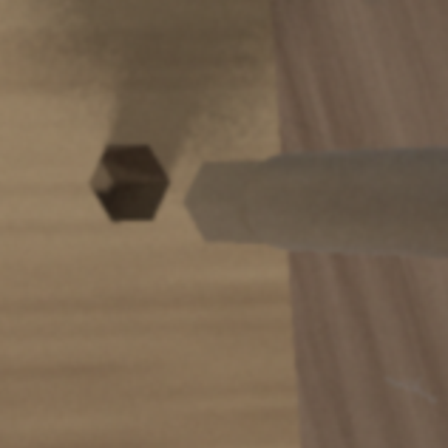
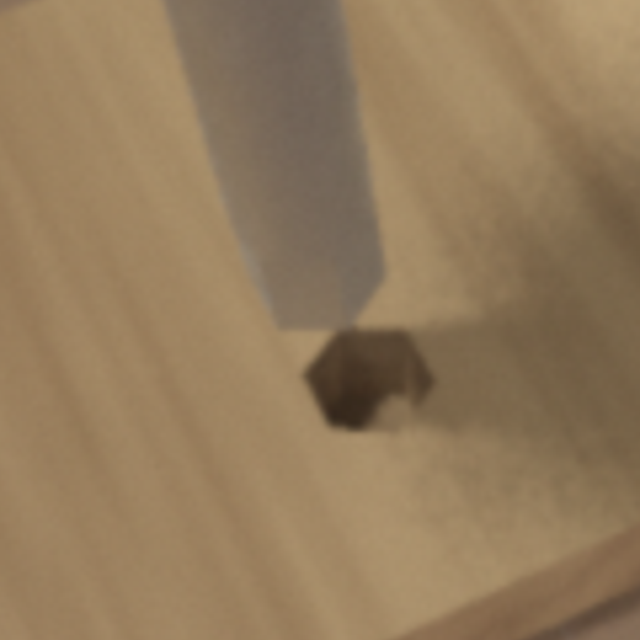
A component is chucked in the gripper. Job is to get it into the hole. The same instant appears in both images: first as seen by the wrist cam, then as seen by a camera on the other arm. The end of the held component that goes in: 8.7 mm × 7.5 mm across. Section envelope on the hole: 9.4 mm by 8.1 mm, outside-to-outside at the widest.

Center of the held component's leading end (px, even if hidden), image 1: (221, 201)
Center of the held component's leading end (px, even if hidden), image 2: (318, 279)
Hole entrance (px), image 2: (368, 378)
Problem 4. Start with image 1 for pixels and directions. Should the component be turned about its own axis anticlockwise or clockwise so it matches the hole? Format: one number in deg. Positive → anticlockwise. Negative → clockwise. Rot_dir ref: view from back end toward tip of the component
-0.6
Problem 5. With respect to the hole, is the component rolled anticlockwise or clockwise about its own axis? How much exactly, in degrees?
0.6 degrees anticlockwise
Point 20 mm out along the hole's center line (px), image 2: (364, 227)
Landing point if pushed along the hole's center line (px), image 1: (130, 213)
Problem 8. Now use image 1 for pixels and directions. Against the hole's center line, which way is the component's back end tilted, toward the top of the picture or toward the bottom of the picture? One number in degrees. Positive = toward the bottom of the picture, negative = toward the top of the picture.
4.7
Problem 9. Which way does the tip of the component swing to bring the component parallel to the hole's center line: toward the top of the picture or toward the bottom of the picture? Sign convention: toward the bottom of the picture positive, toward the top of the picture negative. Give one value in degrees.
4.7
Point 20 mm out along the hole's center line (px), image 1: (246, 163)
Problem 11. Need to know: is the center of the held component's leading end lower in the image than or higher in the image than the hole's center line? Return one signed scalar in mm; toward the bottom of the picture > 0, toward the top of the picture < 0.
3.2
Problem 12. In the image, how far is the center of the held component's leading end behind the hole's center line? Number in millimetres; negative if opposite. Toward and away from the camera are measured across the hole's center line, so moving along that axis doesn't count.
-0.5
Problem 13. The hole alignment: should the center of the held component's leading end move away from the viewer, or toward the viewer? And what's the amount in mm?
0.5 mm away
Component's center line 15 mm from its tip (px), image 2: (289, 154)
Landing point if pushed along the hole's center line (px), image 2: (326, 395)
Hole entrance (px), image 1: (129, 182)
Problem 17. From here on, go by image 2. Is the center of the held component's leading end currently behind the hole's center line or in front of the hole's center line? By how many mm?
1.1 mm in front
